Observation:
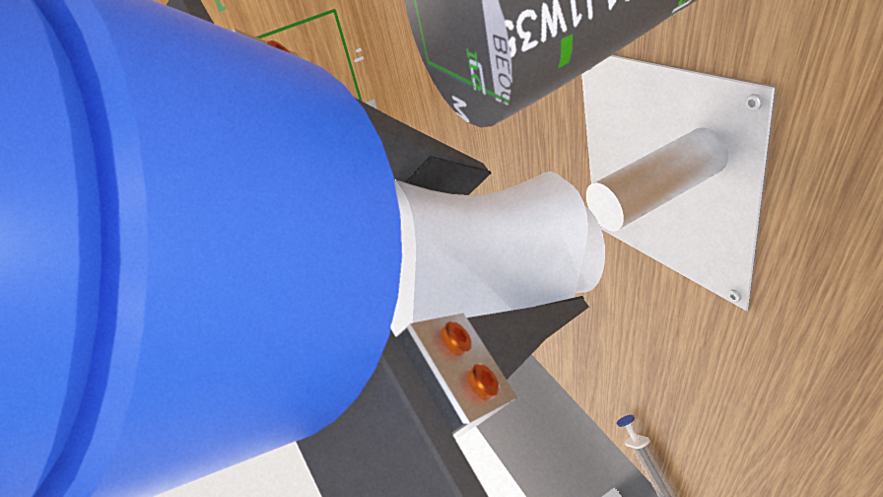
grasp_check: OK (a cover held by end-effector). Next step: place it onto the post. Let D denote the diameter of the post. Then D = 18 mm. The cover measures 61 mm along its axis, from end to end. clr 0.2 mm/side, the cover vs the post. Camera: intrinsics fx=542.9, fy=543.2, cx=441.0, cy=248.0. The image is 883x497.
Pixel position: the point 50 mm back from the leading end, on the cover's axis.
(432, 262)
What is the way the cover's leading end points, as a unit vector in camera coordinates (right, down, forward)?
[0.95, -0.09, 0.30]
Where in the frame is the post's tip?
(604, 207)
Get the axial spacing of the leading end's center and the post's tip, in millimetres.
17.0 mm
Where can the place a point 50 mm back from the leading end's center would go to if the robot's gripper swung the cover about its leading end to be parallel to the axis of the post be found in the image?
(449, 322)
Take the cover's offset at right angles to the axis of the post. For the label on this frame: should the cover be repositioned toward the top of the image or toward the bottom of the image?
Top
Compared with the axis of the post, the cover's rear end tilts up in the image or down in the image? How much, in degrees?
Up, 21 deg
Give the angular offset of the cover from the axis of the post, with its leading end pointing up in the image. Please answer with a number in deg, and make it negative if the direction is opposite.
-21
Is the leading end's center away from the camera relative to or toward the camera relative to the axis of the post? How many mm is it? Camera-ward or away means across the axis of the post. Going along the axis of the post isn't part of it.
Toward, 2.4 mm
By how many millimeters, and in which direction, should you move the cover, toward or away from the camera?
2.4 mm away from the camera
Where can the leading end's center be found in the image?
(579, 248)
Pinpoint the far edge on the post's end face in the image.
(592, 214)
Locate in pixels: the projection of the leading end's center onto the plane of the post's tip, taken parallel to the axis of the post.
(619, 225)
